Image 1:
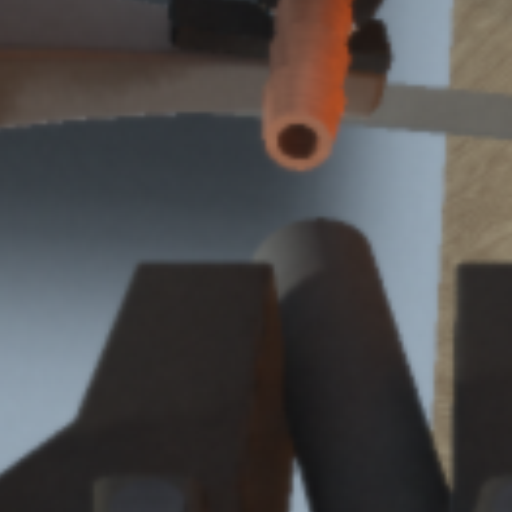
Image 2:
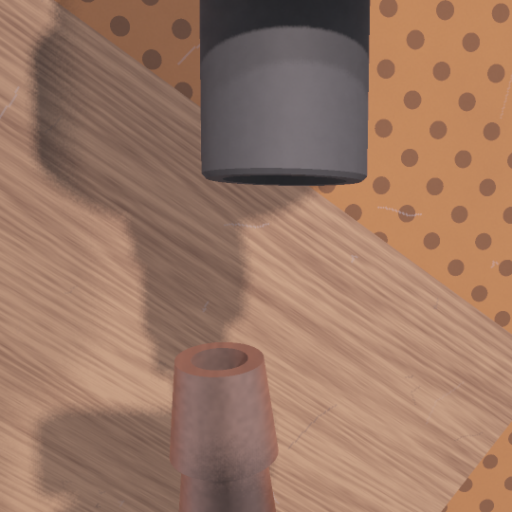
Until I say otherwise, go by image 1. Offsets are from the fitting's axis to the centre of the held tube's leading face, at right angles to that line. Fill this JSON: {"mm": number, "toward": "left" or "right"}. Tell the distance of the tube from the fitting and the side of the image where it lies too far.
{"mm": 2, "toward": "right"}

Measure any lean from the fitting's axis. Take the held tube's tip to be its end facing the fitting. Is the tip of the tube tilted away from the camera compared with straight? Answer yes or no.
no

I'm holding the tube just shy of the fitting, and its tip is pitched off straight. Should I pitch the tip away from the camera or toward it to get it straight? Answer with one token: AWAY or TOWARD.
AWAY

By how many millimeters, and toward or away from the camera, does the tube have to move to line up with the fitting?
5 mm toward the camera.

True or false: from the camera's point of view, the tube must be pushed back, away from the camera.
False

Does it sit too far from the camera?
Yes.

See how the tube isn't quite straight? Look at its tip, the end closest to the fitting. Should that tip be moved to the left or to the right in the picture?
Right

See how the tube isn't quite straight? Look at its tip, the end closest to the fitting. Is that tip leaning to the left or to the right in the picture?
Left

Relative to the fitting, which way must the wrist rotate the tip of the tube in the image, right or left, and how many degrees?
Right, 14 degrees
